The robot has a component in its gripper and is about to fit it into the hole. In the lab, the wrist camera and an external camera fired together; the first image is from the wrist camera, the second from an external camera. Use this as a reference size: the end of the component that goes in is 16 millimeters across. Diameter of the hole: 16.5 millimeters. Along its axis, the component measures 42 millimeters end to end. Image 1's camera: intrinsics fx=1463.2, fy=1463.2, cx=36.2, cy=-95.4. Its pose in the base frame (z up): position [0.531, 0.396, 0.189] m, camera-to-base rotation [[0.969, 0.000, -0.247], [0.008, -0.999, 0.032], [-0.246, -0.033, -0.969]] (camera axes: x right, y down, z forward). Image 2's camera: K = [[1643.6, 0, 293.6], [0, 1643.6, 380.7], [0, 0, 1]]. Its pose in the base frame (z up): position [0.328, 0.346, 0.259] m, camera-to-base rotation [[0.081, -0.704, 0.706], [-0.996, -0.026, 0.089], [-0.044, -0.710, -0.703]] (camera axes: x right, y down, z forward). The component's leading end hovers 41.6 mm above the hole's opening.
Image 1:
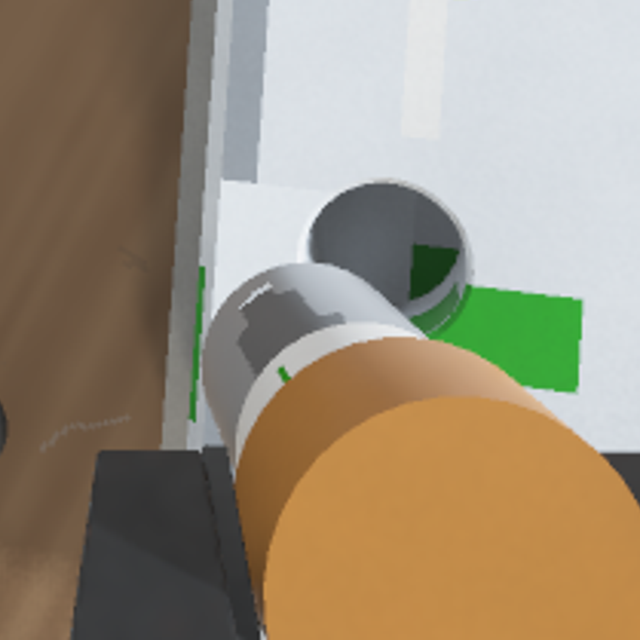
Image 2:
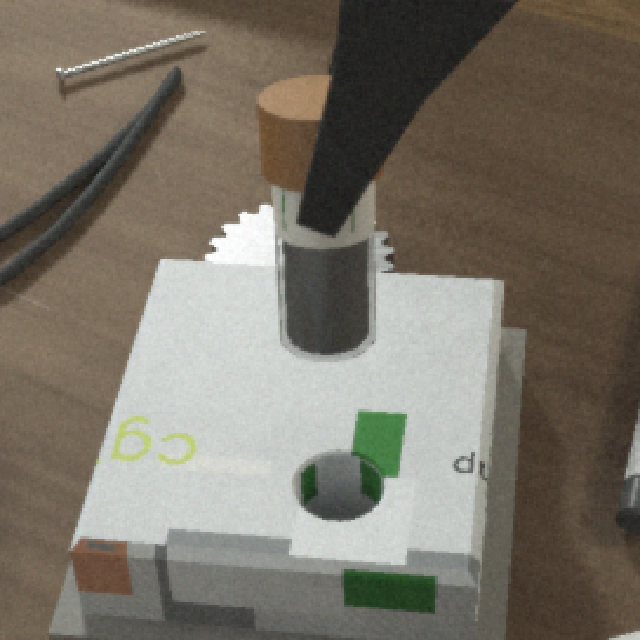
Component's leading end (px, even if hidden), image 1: (303, 364)
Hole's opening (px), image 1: (384, 263)
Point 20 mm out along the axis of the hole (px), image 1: (380, 309)
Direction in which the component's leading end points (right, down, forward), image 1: [0.00, 0.05, 1.00]
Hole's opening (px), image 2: (339, 485)
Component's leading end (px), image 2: (328, 340)
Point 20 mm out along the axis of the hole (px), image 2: (336, 409)
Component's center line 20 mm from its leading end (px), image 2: (324, 230)
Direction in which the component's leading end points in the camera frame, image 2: [0.04, 0.86, 0.51]
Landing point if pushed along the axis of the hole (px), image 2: (335, 507)
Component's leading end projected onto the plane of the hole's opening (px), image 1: (331, 256)

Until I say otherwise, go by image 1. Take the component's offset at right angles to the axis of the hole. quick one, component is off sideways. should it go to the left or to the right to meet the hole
to the right

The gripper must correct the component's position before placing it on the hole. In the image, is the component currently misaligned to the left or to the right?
To the left

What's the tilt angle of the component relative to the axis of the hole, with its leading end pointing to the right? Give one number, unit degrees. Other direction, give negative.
-14
